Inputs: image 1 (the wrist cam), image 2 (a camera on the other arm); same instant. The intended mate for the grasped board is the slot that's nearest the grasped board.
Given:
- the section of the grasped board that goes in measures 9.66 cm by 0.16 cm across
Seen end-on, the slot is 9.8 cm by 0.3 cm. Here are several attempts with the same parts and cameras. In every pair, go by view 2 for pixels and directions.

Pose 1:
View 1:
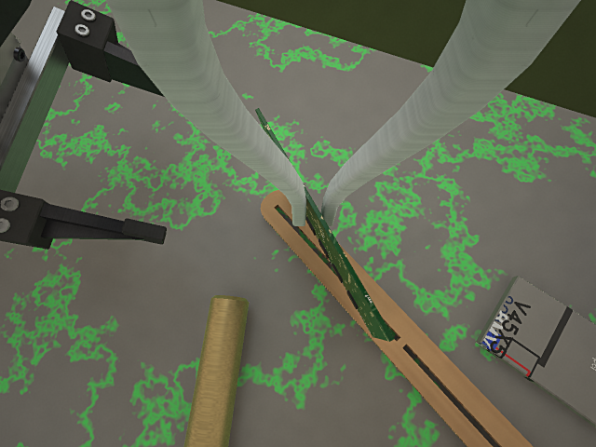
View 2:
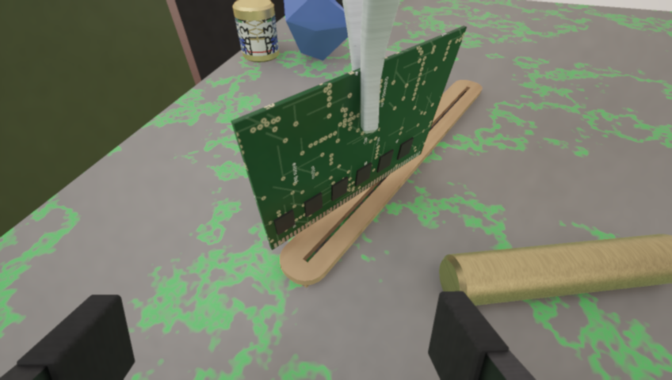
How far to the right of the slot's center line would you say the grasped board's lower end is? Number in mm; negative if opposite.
-5.9
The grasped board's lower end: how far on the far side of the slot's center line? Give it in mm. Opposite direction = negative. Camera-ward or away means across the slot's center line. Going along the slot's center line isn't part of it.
-5.4
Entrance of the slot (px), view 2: (367, 194)

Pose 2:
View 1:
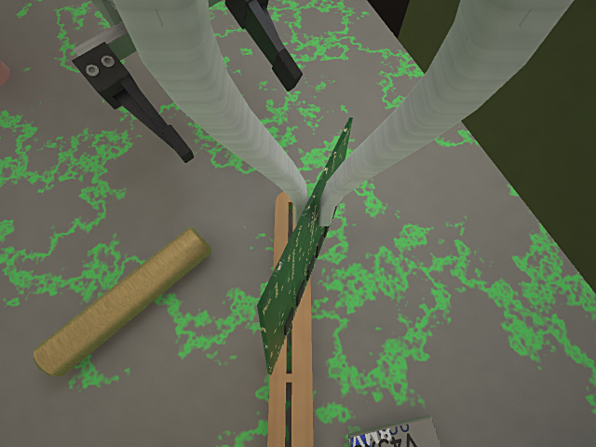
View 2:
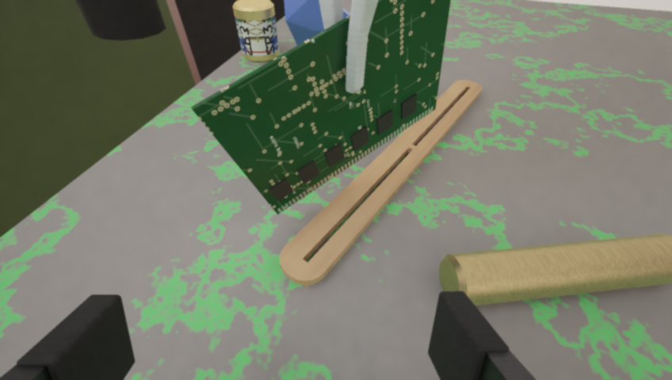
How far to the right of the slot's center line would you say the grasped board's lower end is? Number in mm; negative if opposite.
-6.3
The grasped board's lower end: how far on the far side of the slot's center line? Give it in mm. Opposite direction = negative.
8.3
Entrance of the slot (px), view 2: (367, 194)
